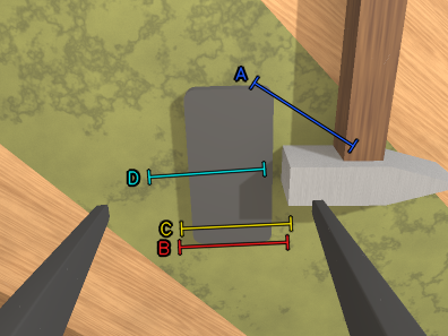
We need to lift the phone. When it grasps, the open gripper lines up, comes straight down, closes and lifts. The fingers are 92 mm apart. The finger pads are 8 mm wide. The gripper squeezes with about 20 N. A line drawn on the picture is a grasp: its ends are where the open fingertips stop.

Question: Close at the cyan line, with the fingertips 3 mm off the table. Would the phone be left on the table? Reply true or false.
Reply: true
